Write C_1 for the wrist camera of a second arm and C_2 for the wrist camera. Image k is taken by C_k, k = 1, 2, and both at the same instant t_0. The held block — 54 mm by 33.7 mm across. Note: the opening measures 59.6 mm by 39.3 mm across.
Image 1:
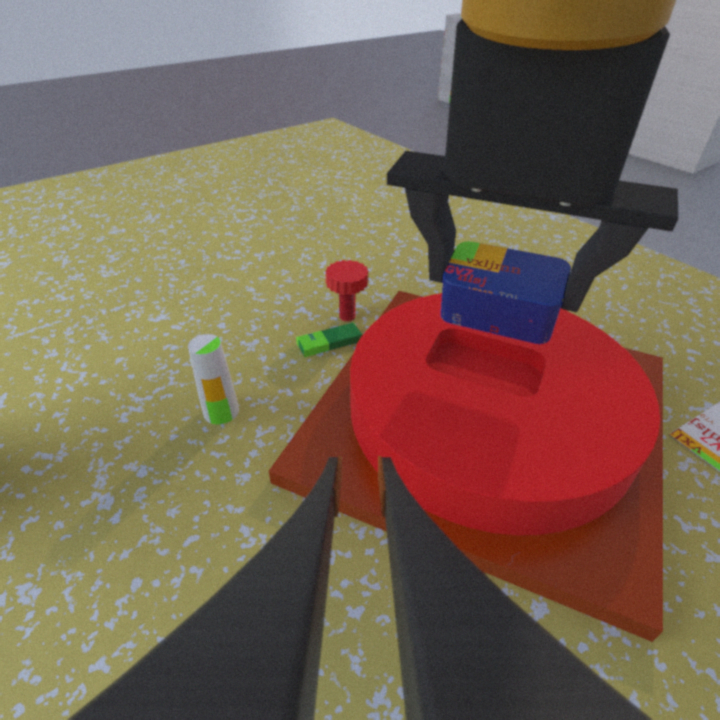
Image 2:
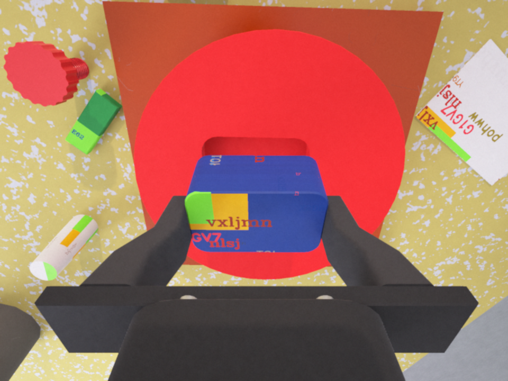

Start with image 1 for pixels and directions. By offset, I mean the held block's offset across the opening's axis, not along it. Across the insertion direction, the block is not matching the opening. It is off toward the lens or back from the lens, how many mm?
Back from the lens, 5.1 mm.
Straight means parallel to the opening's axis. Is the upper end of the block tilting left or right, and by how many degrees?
Left, 2 degrees
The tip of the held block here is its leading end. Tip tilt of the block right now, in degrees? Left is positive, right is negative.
-2°
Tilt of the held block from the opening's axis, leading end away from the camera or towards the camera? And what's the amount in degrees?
Away, 10°
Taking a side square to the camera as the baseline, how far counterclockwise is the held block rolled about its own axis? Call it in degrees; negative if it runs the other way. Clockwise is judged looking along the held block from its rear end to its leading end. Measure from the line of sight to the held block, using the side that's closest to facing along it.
-5
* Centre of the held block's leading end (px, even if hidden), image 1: x=498, y=310
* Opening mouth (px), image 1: x=485, y=359
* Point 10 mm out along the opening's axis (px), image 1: x=489, y=345
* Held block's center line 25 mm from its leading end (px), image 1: x=506, y=272
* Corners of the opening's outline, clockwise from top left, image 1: x=443, y=325, x=548, y=353, x=536, y=400, x=420, y=366
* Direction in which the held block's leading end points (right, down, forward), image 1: [0.07, 0.64, 0.77]
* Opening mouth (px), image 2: x=255, y=171
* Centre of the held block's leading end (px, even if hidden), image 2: x=256, y=185
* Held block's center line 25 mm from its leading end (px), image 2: x=256, y=223
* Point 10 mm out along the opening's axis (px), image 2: x=255, y=178
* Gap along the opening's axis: 28.7 mm
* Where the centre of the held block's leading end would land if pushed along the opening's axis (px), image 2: x=256, y=162
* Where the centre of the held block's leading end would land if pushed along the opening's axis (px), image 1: x=488, y=354
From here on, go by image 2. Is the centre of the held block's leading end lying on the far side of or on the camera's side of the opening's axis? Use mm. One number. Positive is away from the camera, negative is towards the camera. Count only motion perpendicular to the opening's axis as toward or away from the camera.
-5.1
